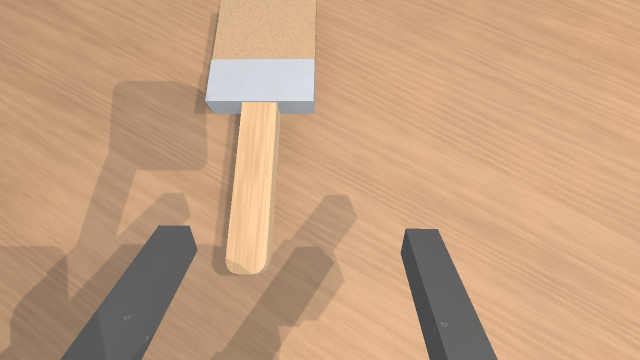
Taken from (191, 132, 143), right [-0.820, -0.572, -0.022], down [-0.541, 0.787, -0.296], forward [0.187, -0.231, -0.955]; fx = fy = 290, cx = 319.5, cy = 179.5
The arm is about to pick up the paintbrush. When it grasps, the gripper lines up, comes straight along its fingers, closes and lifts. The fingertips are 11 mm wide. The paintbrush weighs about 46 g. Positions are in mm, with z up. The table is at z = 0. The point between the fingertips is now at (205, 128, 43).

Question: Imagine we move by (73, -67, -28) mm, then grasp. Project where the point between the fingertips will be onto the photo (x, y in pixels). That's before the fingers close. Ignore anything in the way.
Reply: (266, 58)

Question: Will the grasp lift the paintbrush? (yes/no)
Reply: yes
